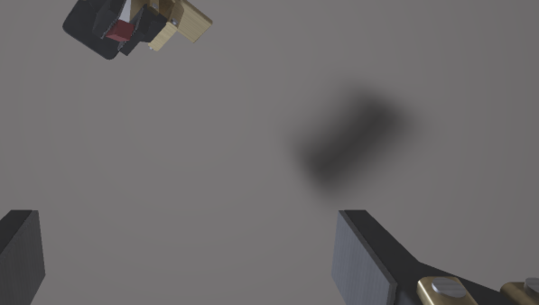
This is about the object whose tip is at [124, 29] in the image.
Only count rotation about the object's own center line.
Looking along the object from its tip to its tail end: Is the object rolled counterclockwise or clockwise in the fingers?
Counterclockwise

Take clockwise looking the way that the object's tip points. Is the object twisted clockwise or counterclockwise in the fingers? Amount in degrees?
Clockwise, 14°

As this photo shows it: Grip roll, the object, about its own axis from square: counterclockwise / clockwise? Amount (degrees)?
Counterclockwise, 14°

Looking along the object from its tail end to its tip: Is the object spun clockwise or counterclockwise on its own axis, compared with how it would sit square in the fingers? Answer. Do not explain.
Clockwise
